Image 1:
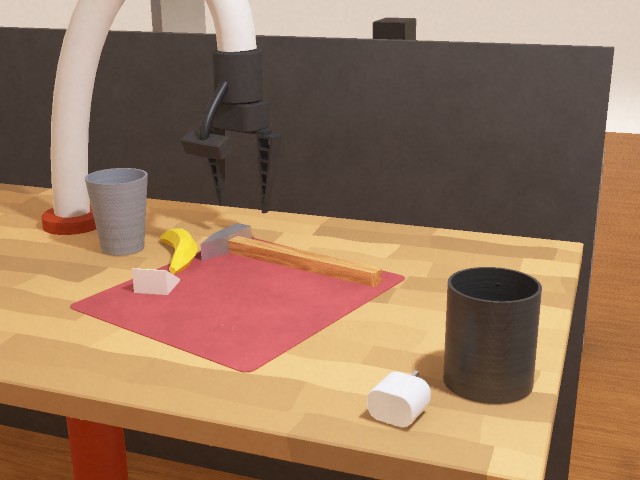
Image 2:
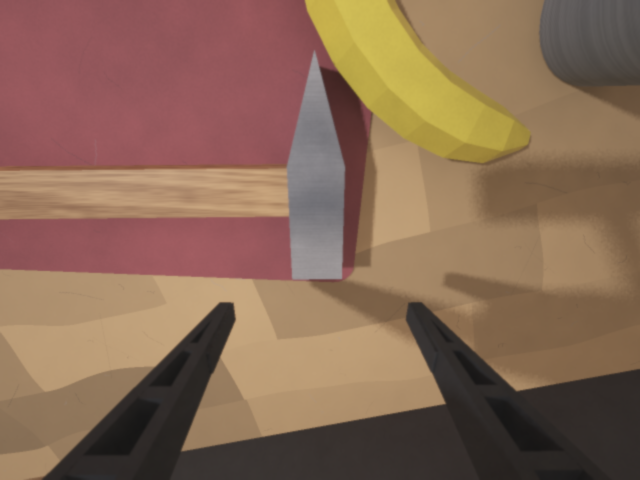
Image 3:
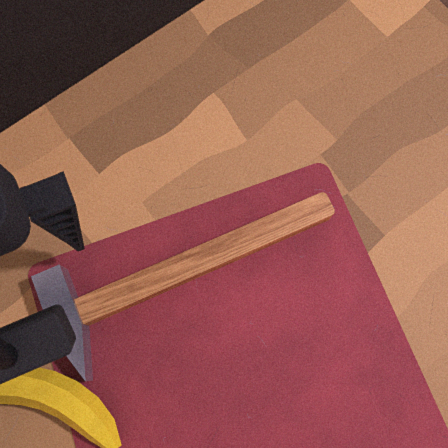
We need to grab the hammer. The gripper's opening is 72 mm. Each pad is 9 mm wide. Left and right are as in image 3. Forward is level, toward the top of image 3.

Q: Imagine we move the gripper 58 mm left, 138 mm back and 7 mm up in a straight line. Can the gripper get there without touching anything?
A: No
